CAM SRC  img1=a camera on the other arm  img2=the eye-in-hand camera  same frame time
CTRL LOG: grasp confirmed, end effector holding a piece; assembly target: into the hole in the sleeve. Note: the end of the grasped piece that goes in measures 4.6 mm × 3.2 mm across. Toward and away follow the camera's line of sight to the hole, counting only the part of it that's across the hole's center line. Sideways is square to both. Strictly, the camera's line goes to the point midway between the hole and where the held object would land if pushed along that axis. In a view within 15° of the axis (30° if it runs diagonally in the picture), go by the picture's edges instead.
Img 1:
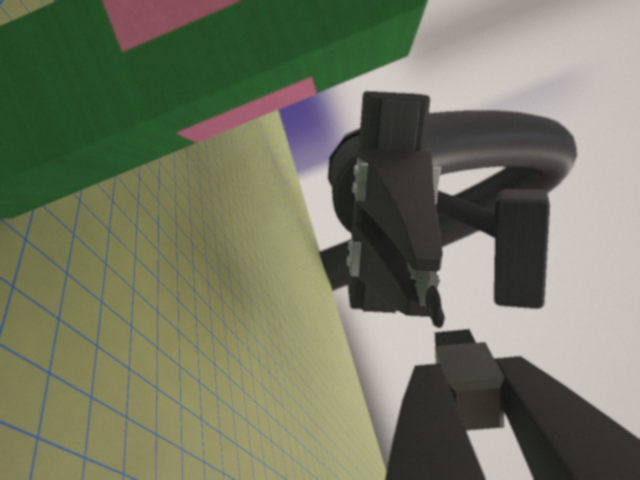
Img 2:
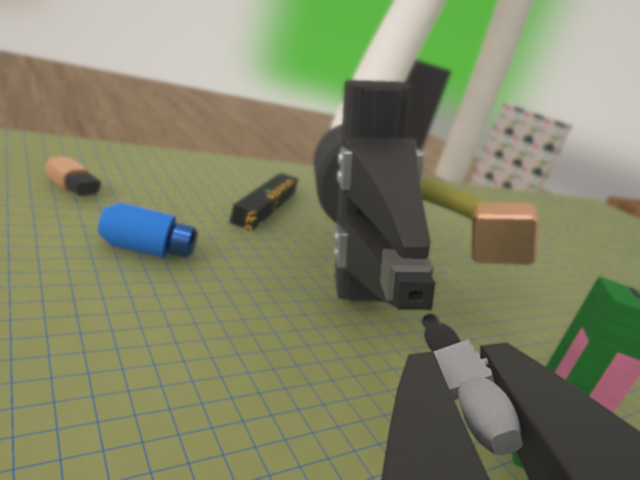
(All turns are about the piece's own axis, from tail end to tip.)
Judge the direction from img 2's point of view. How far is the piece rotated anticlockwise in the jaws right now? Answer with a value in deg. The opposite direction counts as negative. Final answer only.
11
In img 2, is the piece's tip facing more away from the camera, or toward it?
Away
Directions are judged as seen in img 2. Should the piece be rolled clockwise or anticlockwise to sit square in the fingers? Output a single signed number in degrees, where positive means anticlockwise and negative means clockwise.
-11
